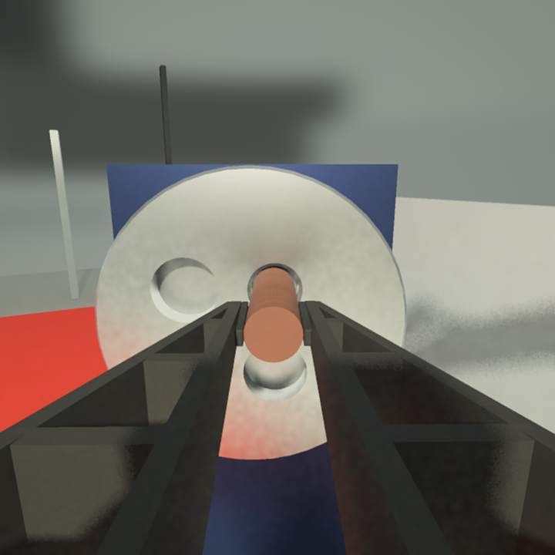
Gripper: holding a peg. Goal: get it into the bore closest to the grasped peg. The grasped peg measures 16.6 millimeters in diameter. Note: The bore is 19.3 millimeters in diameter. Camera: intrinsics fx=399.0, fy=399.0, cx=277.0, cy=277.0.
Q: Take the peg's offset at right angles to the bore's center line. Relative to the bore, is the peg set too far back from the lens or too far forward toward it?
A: Too far forward toward the lens, 1.2 mm.
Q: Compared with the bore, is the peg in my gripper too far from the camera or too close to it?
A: It's too close to the camera.
